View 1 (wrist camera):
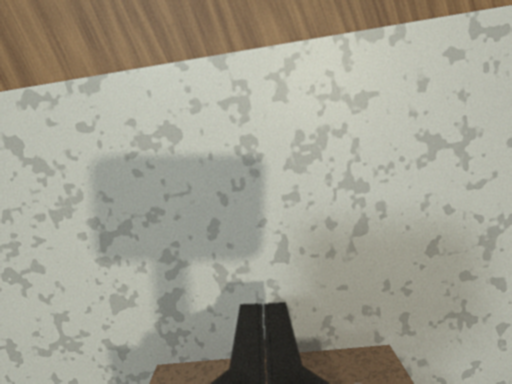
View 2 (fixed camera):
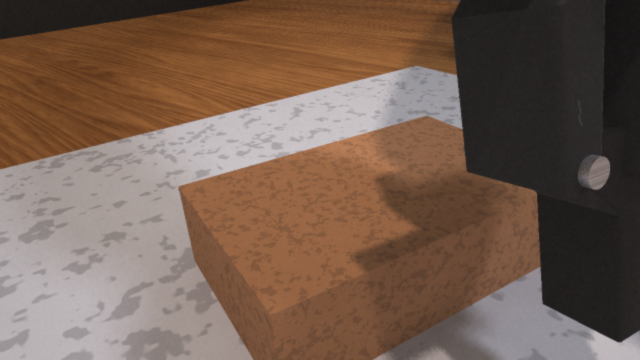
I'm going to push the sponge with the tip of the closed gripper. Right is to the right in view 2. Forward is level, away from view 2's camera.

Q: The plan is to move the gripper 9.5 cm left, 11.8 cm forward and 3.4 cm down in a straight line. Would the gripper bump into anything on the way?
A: Yes.
